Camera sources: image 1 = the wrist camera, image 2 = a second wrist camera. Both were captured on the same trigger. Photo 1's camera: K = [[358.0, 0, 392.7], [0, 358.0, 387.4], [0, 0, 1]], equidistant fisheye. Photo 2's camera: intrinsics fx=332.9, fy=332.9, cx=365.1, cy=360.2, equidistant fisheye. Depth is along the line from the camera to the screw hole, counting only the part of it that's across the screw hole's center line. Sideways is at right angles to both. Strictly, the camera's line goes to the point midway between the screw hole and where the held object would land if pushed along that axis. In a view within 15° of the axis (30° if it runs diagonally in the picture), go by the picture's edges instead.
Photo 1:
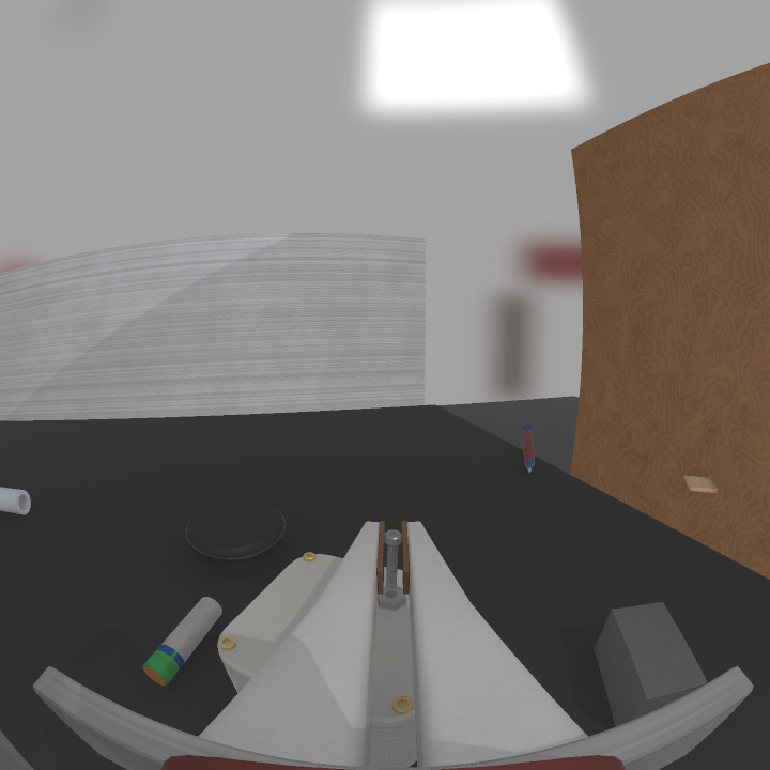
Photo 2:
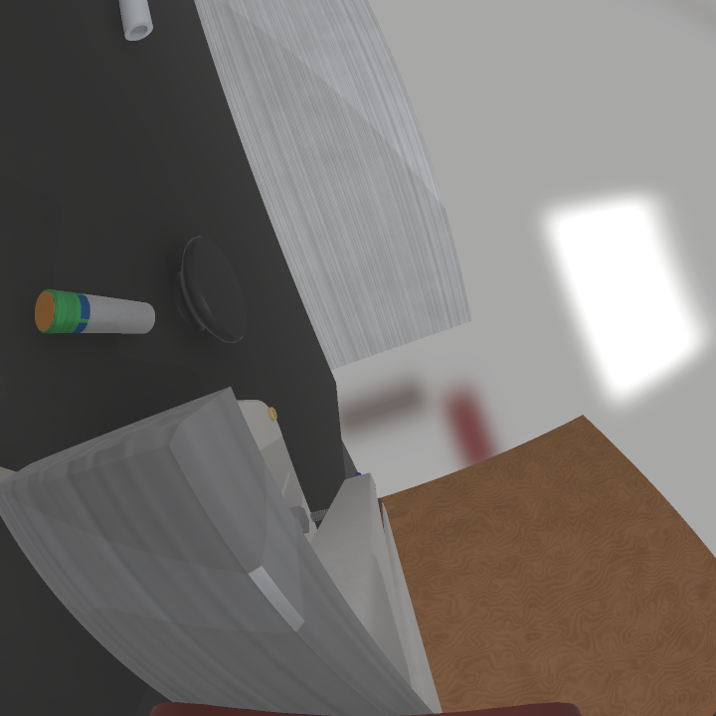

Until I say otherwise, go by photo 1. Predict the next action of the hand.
It's lined up and straight, so slide it straight in.
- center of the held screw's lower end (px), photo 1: (391, 587)
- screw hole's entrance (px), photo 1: (391, 594)
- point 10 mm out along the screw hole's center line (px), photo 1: (391, 568)
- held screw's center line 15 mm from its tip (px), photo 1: (392, 546)
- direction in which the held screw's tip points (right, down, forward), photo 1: [-0.03, 0.99, 0.15]
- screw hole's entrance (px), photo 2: (303, 519)
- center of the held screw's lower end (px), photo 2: (312, 517)
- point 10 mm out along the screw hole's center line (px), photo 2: (335, 511)
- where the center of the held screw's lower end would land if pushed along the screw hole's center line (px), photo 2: (303, 519)
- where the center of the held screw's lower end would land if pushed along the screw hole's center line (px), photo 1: (391, 594)
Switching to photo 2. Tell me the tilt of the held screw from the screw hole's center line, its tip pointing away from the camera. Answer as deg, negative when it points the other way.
-1
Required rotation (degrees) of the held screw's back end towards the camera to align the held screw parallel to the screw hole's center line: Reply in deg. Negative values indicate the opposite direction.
1
